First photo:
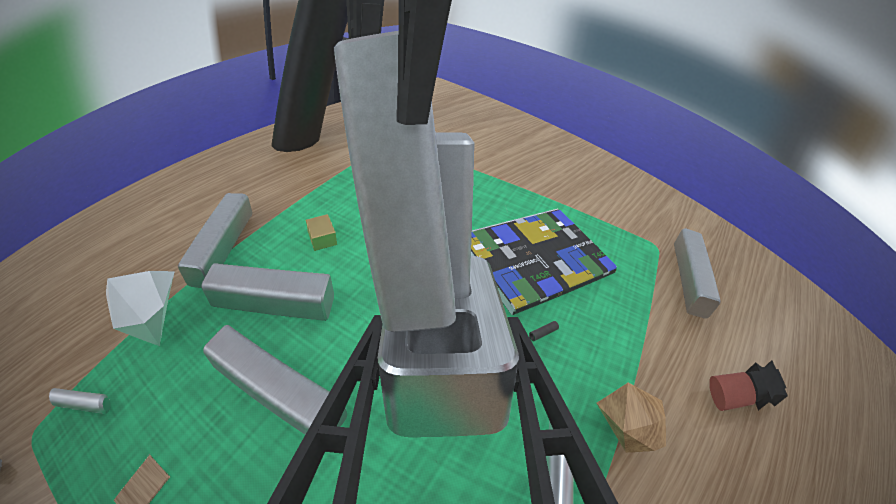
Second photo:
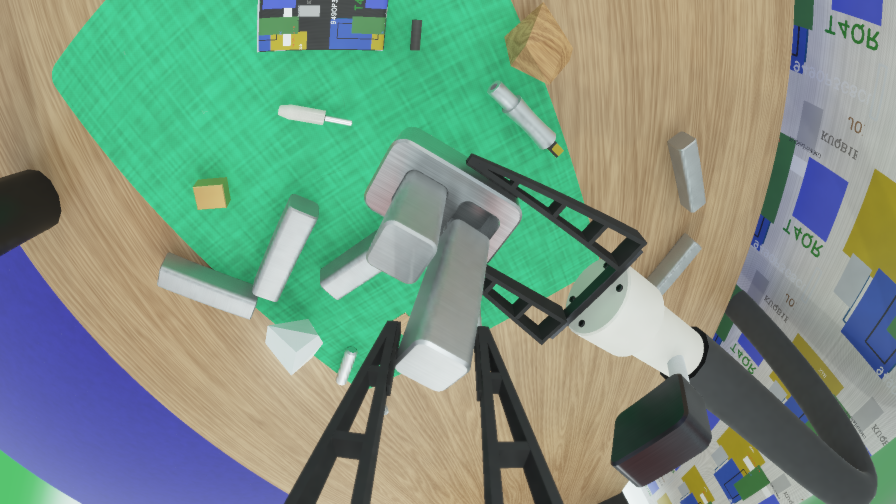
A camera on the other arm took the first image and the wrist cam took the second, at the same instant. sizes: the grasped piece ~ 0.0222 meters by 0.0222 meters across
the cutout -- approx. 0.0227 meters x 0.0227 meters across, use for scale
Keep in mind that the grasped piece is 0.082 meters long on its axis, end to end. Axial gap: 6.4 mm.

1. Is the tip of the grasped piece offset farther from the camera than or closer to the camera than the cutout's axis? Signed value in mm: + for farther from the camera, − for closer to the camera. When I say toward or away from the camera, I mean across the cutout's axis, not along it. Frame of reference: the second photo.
5.6
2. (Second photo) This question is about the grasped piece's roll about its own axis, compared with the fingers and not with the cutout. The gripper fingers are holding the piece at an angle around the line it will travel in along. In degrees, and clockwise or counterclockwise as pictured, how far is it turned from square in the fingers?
29 degrees, clockwise
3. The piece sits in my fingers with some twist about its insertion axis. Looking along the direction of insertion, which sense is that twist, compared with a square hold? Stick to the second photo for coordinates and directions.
Clockwise
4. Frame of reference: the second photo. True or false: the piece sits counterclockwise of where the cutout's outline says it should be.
False.
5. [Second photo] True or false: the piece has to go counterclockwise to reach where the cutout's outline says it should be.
True.
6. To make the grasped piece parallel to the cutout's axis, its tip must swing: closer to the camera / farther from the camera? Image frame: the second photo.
Farther
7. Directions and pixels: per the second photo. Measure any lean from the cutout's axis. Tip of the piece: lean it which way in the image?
Left
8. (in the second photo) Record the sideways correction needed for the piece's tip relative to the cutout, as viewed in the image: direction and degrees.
Left, 6°
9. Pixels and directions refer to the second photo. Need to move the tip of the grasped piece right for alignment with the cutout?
Yes
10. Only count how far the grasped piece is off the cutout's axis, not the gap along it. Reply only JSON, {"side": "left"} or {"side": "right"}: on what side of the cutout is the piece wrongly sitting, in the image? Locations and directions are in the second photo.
{"side": "left"}
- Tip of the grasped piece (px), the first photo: (420, 312)
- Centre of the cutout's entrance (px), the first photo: (442, 329)
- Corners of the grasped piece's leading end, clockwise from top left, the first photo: (393, 300), (451, 294), (452, 327), (385, 333)
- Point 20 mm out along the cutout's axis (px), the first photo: (442, 276)
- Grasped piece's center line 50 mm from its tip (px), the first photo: (396, 154)
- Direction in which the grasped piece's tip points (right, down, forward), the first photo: [0.11, 0.92, 0.38]
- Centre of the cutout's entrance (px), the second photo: (471, 227)
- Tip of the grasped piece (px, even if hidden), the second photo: (462, 242)
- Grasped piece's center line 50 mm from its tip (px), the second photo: (445, 308)
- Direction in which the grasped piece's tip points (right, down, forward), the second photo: [0.16, -0.55, 0.82]
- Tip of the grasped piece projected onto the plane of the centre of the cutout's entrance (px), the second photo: (462, 236)
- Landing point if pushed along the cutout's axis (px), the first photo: (421, 328)
